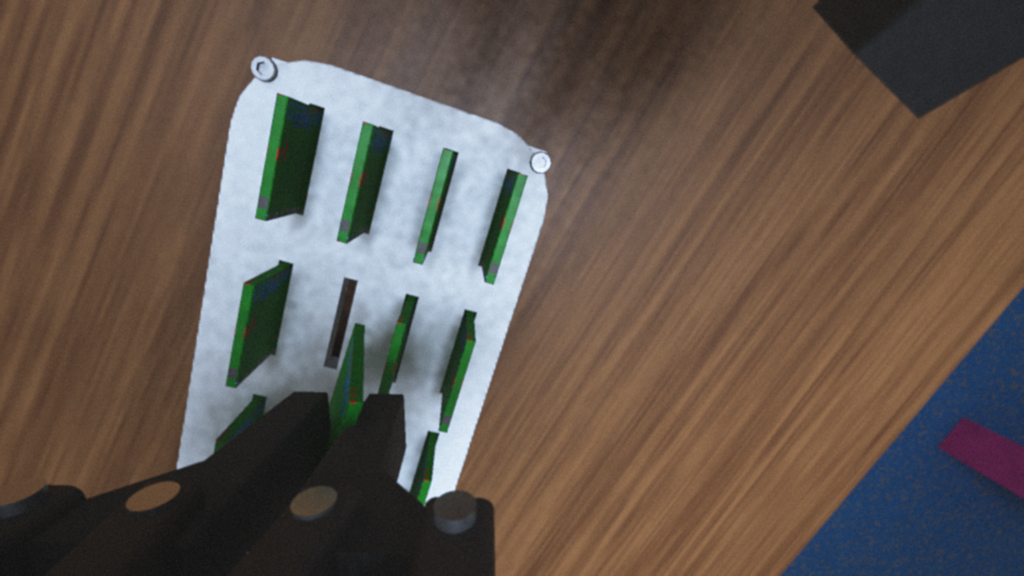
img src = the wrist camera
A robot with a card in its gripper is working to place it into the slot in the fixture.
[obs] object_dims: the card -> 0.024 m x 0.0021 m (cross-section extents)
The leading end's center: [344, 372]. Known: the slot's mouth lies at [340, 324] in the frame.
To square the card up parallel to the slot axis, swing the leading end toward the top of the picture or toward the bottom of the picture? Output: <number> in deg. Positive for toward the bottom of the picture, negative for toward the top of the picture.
2.8
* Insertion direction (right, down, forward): [-0.11, -0.26, 0.96]
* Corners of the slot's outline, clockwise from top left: [344, 276], [358, 280], [336, 369], [323, 366]
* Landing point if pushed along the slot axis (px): [362, 341]
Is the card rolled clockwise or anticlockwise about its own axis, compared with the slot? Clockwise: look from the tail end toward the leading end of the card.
Clockwise
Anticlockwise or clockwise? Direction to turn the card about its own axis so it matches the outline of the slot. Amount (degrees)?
3.5° anticlockwise
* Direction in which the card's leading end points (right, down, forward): [-0.30, -0.30, 0.91]
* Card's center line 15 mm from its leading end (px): [340, 409]
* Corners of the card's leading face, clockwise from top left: [355, 322], [364, 324], [334, 418], [324, 417]
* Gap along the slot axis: 17.7 mm
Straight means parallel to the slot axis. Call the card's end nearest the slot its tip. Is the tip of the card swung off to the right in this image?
No.
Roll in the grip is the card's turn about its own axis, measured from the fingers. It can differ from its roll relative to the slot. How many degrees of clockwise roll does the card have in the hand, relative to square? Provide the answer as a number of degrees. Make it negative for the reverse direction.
20.8
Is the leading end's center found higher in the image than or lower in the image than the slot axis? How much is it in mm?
5.0 mm lower
